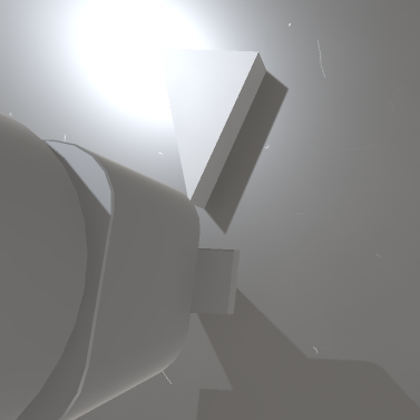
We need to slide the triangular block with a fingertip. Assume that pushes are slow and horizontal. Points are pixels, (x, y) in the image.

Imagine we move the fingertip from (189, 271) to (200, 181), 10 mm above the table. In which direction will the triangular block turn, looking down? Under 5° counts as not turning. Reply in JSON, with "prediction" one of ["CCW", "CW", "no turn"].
{"prediction": "no turn"}
